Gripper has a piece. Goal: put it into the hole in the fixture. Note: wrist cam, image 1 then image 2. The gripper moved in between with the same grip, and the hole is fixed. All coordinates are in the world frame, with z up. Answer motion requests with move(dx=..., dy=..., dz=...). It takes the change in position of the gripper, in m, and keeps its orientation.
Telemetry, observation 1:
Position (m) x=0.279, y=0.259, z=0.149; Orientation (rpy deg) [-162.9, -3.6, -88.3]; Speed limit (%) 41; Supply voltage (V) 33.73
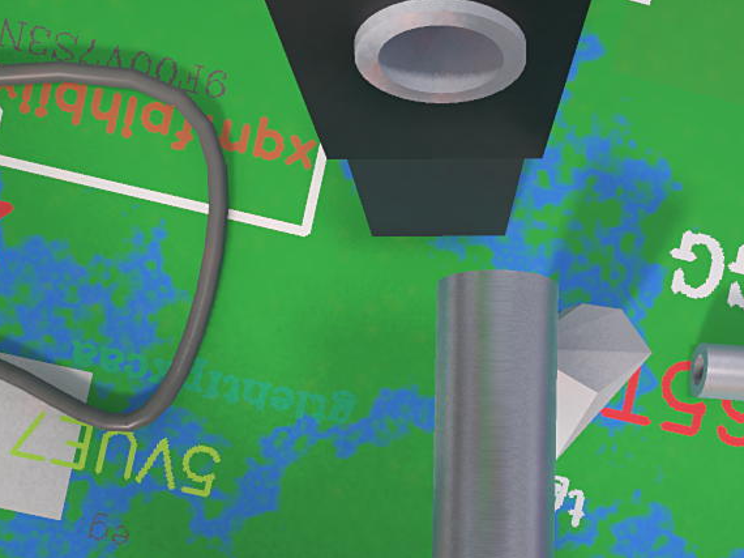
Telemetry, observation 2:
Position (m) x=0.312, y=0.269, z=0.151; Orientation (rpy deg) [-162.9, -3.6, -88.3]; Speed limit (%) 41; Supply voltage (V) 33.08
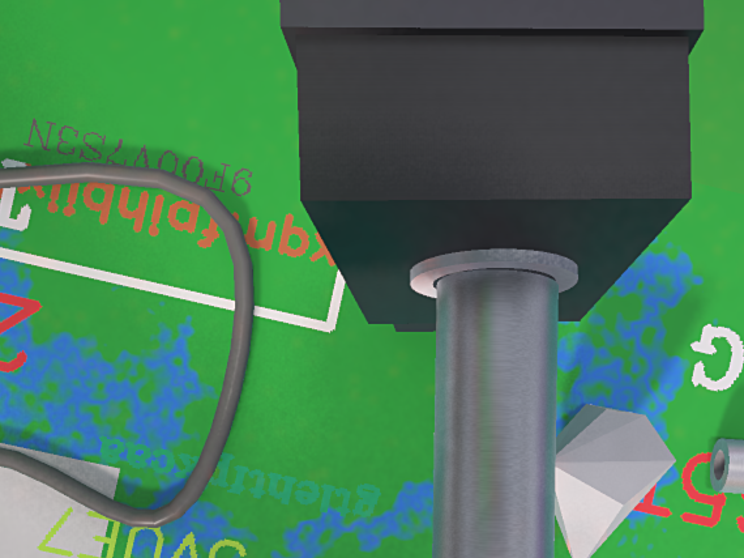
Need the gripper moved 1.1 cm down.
move(dx=0.000, dy=0.000, dz=-0.011)
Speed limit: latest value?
41%
